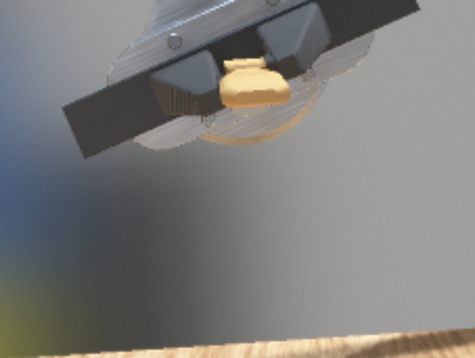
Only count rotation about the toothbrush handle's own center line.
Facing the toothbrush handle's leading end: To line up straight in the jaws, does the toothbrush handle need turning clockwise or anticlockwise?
anticlockwise
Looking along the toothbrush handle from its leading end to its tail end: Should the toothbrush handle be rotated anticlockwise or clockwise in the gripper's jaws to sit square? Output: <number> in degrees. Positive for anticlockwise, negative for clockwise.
20
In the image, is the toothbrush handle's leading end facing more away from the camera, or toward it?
toward
